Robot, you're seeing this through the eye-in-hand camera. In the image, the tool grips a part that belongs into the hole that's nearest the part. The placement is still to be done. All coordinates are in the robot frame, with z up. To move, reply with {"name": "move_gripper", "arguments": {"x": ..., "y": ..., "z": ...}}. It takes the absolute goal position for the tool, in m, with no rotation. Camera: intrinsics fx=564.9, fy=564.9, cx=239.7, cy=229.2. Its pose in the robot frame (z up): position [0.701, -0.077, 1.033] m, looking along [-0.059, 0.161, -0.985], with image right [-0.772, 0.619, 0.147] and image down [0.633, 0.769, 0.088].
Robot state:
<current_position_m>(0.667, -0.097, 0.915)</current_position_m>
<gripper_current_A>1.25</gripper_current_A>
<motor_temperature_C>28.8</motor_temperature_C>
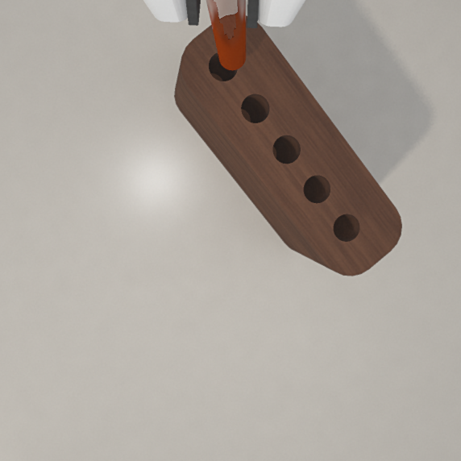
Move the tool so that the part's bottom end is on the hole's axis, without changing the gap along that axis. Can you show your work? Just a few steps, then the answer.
Now at (0.667, -0.097, 0.915)
Move by (0.002, 0.000, 0.000)
x: 0.667 + 0.002 = 0.669
y: -0.097 + 0.000 = -0.097
z: 0.915 + 0.000 = 0.915
Answer: {"name": "move_gripper", "arguments": {"x": 0.669, "y": -0.097, "z": 0.915}}
